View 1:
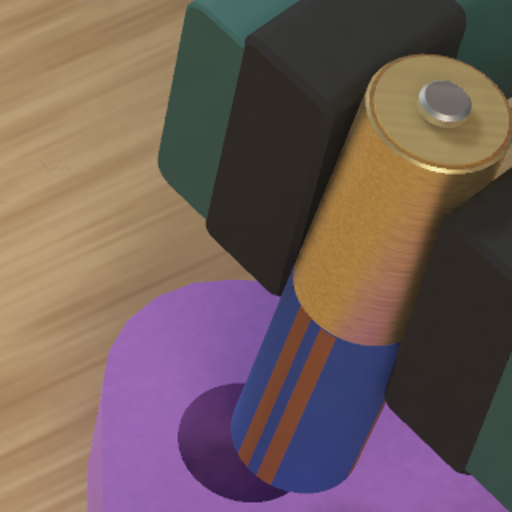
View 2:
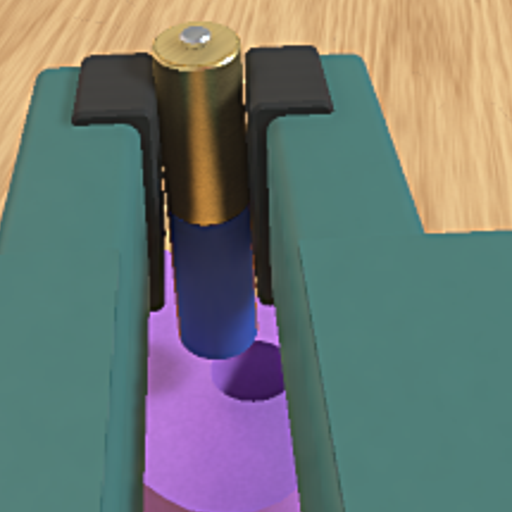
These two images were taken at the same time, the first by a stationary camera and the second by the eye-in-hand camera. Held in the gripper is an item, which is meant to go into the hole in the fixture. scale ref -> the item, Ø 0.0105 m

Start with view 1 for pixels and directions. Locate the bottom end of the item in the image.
(294,439)
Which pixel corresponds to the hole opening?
(245,442)
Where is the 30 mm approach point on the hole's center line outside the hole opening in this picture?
(297,248)
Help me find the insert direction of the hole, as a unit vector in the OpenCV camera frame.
[0.01, 0.59, 0.81]
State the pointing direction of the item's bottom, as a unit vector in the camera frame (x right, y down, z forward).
[-0.08, 0.62, 0.78]
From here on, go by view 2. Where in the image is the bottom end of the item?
(218,330)
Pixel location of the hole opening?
(252,369)
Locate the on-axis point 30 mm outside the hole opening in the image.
(245,171)
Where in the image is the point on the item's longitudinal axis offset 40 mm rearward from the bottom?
(198,71)
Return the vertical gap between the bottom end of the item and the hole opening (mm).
7 mm
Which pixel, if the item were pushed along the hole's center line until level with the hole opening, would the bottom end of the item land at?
(220,371)
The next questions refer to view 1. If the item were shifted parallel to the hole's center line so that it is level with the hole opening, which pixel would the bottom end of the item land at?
(282,478)
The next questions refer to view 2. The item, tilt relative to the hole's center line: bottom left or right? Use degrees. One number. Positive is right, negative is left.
1
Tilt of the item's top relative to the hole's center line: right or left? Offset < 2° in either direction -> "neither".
neither
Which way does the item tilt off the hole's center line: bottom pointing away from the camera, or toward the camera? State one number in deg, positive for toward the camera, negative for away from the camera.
-6
